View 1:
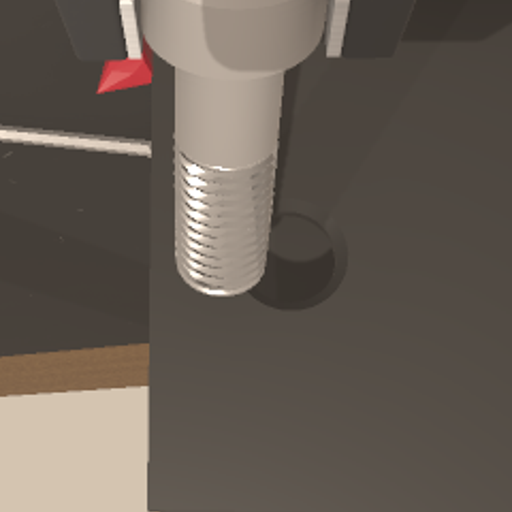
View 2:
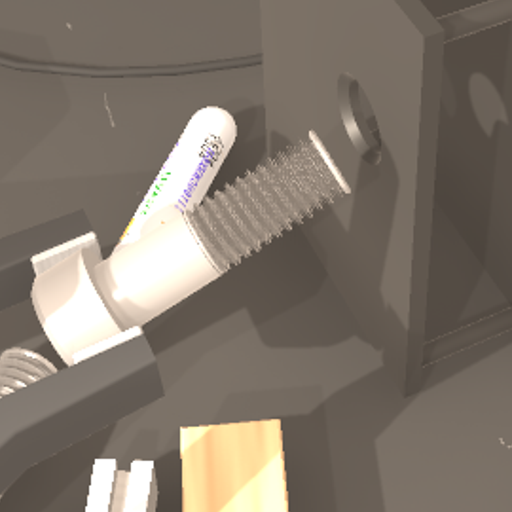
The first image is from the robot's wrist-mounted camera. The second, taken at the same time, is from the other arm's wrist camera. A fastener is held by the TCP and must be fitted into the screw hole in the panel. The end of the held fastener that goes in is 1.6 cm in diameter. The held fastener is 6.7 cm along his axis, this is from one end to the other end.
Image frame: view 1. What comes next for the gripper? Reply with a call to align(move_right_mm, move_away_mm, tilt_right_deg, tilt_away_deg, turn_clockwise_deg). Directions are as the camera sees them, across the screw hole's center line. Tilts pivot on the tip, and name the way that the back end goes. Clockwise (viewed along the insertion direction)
align(11.9, 7.0, 1, -22, 0)
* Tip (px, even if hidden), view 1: [220, 261]
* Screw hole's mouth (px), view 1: [289, 253]
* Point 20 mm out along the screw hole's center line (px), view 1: [296, 219]
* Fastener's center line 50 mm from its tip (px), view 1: [230, 39]
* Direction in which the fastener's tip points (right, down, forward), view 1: [0.04, 0.69, 0.72]
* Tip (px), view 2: [332, 160]
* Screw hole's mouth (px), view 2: [358, 118]
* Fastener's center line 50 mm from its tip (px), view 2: [129, 289]
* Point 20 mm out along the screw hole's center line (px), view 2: [276, 148]
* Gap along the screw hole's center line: 12.7 mm
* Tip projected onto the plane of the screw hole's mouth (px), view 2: [386, 140]
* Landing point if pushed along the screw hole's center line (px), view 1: [220, 280]
